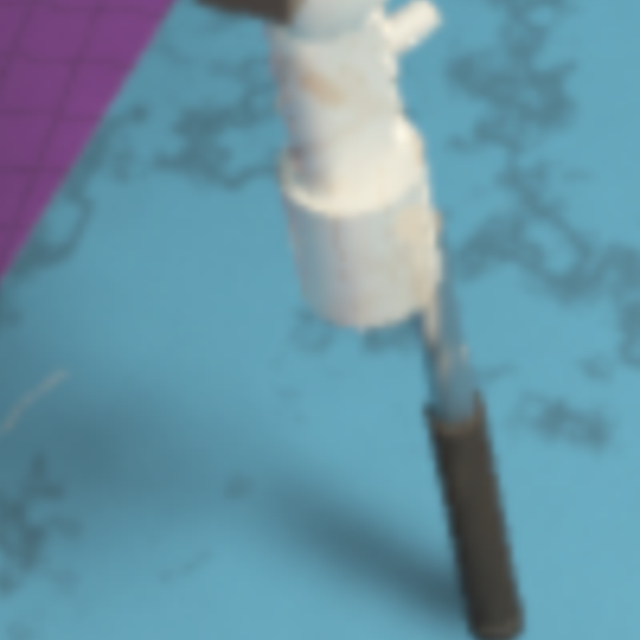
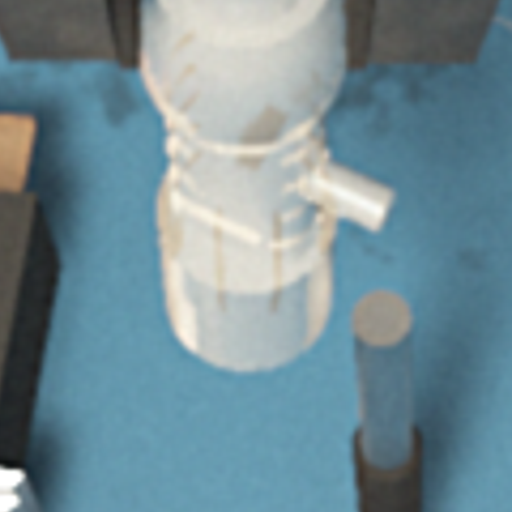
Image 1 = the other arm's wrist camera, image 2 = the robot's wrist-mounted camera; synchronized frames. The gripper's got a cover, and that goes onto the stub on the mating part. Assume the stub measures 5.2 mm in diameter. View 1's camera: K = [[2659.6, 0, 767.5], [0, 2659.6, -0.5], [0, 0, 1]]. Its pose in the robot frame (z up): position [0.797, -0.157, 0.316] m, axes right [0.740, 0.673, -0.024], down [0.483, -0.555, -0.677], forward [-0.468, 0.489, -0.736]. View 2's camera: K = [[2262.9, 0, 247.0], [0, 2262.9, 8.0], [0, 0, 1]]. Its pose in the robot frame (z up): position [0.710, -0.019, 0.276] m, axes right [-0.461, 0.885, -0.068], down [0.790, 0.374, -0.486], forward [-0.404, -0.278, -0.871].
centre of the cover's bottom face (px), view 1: (370, 275)
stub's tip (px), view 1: (418, 223)
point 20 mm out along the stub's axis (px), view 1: (394, 104)
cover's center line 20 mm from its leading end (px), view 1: (347, 145)
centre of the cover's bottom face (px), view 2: (248, 293)
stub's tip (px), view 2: (381, 318)
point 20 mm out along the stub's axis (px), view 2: (377, 227)
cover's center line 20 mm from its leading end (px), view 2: (247, 198)
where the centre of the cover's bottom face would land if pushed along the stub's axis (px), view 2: (252, 315)
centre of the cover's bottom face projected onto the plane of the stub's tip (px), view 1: (376, 305)

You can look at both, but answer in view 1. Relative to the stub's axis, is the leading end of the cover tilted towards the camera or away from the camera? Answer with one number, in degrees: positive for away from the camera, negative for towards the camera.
-3

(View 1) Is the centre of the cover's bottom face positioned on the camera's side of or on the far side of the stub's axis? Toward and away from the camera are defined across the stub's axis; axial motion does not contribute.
camera's side

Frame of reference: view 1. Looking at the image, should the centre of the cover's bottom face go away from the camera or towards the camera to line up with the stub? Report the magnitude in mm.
9.7 mm away

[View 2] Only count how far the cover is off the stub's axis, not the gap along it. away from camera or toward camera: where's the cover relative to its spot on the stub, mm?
away from camera, 1.6 mm
